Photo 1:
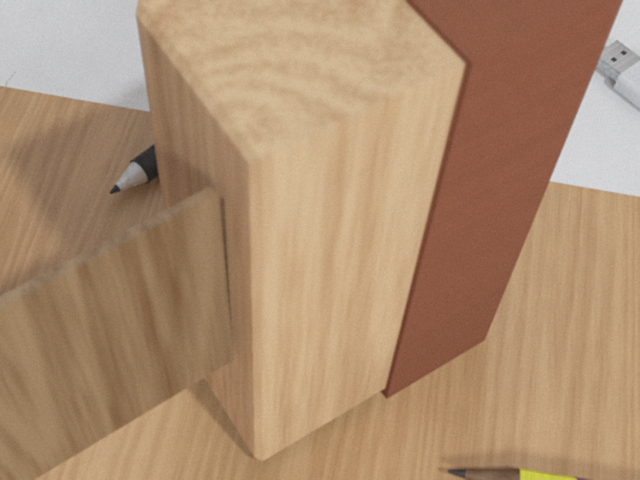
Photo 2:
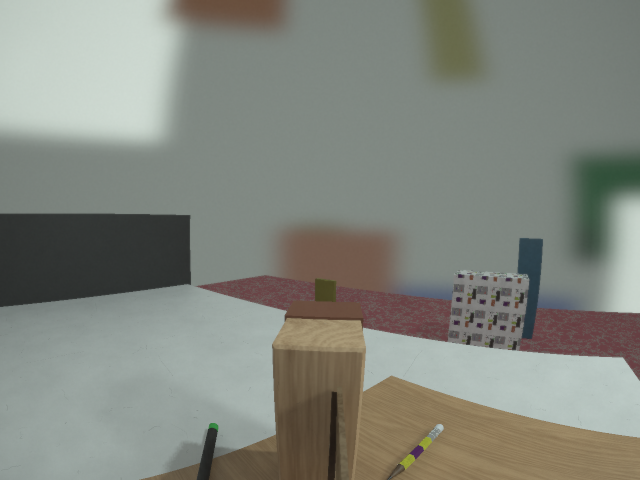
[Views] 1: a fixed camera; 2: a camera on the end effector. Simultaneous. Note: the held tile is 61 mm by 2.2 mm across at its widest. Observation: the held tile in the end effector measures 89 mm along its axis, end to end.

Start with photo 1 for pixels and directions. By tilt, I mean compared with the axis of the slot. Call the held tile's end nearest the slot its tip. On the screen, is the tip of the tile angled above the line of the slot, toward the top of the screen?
Yes
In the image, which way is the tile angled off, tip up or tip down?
Tip up
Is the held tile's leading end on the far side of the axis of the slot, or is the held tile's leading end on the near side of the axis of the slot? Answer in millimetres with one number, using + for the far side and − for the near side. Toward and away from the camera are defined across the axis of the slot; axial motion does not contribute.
-5.2
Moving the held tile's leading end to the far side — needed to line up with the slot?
Yes
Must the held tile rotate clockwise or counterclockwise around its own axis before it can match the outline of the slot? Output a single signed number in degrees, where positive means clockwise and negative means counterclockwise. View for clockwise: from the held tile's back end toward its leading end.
2
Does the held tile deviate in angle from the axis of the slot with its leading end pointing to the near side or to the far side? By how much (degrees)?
Far side, 1 deg
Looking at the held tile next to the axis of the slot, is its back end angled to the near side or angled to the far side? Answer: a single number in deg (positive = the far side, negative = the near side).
-1
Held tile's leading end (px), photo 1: [224, 283]
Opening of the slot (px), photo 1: [224, 282]
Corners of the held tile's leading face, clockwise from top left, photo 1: [212, 186], [219, 194], [234, 358], [229, 351]
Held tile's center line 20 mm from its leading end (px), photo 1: [136, 333]
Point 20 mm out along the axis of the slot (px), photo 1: [136, 328]
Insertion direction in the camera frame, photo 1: [0.84, -0.43, 0.33]
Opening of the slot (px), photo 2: [333, 442]
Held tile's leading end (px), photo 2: [338, 437]
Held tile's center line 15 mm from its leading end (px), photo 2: [339, 457]
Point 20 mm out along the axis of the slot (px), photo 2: [331, 469]
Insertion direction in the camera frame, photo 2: [0.07, -0.04, 1.00]
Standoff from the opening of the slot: 1.2 mm
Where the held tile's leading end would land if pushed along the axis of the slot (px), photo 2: [338, 436]
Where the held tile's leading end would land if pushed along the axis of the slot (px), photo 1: [230, 280]
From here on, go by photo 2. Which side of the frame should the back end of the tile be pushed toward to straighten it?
Left
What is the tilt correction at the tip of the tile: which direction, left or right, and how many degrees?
Right, 2°
